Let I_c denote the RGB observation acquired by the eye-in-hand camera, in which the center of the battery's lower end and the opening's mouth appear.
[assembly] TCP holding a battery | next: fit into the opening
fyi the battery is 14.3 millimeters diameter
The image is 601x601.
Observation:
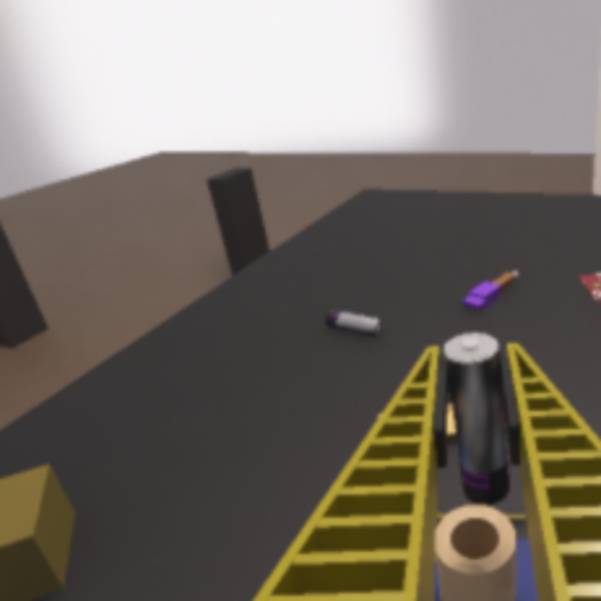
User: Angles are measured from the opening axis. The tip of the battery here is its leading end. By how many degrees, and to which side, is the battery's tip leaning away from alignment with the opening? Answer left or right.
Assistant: 3.0 degrees, right
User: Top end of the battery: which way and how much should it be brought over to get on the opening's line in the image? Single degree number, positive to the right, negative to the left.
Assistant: 3.0°
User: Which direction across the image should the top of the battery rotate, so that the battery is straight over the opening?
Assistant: Right
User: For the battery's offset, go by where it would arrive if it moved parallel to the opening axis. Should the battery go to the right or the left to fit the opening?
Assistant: It should go to the left.
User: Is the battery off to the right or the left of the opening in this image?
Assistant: The right
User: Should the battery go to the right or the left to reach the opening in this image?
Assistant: The left
